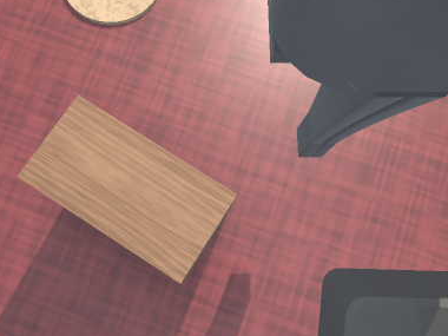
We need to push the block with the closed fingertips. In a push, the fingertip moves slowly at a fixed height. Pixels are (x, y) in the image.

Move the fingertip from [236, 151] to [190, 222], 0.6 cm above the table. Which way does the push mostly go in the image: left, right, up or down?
down

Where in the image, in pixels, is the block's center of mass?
[138, 199]

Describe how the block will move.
It slides, and turns clockwise by about 30° (seen from above).
